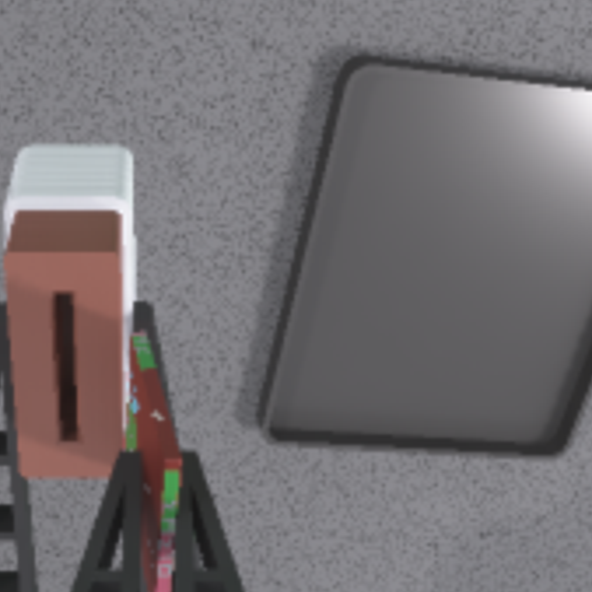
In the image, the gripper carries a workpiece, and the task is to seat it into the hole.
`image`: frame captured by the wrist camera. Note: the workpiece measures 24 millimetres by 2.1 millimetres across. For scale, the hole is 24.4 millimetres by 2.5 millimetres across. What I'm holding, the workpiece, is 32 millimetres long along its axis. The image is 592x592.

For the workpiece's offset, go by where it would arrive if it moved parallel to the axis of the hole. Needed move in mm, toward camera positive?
4.5 mm
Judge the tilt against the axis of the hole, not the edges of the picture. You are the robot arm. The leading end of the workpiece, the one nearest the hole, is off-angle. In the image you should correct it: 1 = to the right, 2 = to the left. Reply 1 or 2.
1
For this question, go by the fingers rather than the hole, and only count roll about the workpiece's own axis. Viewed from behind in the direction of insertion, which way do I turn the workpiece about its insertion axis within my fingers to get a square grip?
Anticlockwise
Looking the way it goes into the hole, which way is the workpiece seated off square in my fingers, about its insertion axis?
Clockwise
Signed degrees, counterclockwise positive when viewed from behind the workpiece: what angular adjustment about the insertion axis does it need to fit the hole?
+3.4
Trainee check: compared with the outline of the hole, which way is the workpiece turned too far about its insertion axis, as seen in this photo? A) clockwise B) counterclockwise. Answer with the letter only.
A
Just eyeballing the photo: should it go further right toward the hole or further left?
It should go further left.
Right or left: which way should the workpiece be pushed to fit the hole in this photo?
It should be pushed to the left.
